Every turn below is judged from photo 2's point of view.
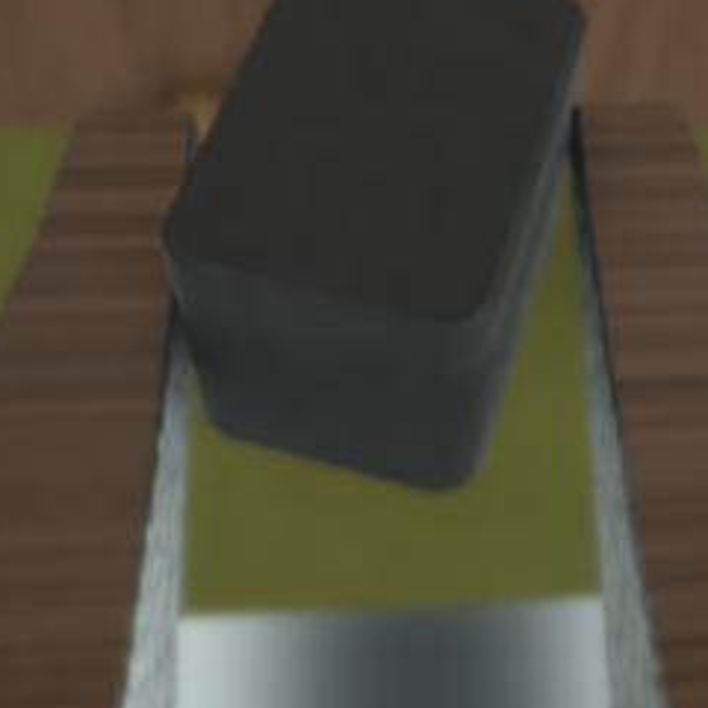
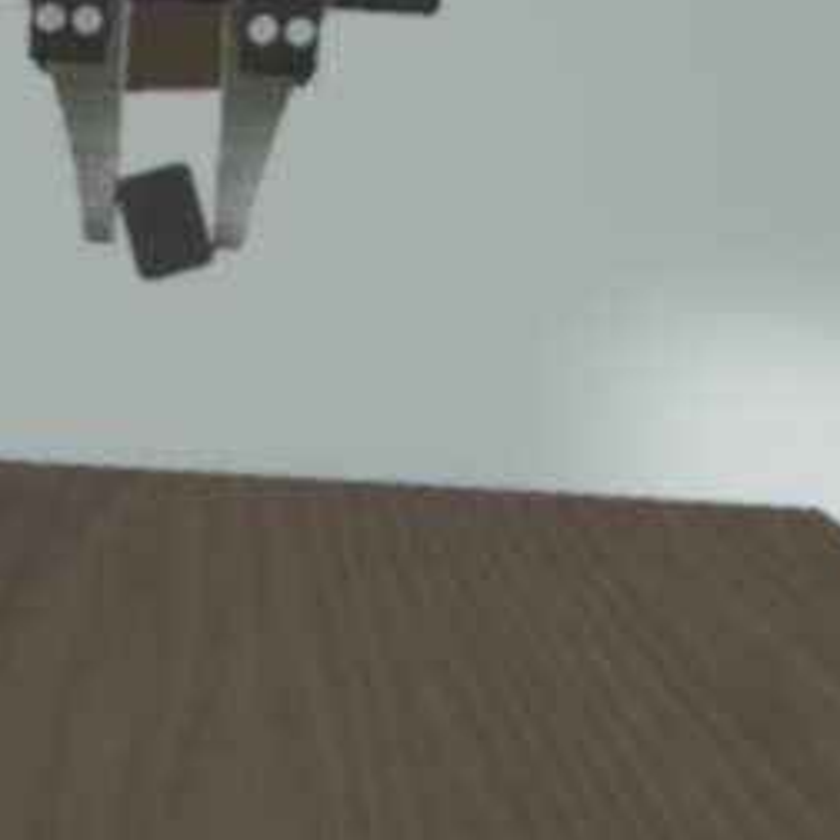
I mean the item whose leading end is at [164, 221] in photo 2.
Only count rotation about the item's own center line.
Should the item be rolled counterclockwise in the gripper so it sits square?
no
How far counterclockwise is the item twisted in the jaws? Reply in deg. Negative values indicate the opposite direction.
19
